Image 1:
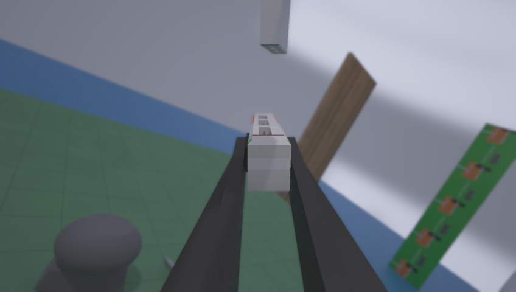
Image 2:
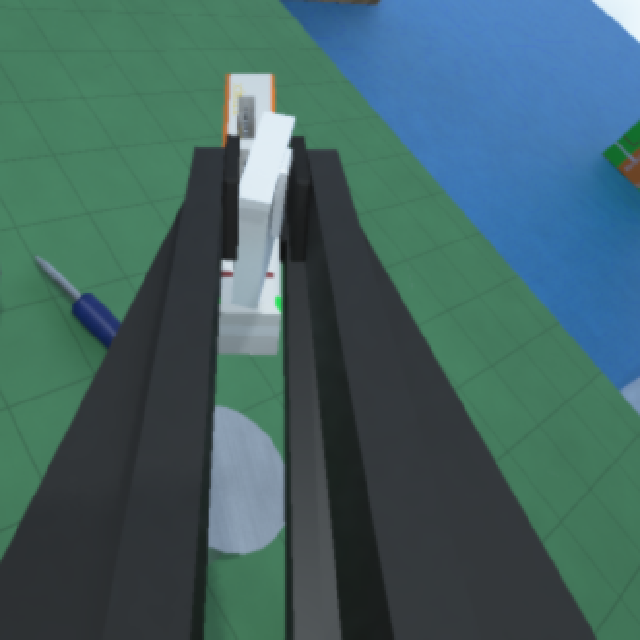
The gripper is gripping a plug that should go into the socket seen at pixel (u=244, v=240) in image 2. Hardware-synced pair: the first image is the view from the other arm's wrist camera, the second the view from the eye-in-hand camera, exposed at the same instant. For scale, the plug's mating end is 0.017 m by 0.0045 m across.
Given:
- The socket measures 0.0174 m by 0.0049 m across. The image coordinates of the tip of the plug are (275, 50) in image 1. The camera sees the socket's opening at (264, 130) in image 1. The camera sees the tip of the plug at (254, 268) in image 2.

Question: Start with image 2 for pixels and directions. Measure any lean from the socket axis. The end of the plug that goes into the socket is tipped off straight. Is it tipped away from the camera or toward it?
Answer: away

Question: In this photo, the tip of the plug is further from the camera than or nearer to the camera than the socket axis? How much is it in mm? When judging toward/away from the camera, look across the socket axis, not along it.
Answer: Nearer, 28.2 mm

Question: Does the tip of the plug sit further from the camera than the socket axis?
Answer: No

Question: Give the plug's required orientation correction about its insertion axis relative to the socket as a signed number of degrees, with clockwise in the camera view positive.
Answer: -13°

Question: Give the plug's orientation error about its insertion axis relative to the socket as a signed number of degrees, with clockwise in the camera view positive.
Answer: 13°

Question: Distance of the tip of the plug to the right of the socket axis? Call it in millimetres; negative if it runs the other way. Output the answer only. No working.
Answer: 2.3

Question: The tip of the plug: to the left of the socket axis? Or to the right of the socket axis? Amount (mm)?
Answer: Right, 2.3 mm

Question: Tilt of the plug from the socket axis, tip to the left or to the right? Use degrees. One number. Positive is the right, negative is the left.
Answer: -2

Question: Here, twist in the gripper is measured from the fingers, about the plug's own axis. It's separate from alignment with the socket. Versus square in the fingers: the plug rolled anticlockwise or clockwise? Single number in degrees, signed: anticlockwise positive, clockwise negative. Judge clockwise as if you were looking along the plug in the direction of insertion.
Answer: -13
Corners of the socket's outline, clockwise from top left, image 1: (258, 126), (269, 126), (272, 134), (258, 134)
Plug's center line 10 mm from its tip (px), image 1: (277, 6)
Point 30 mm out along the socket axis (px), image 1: (265, 50)
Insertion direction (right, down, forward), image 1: [0.00, 0.97, 0.24]
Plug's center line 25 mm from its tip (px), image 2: (265, 171)
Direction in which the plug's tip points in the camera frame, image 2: [-0.03, 0.68, 0.73]
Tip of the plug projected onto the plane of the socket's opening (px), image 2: (251, 348)
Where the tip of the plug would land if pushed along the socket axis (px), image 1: (273, 148)
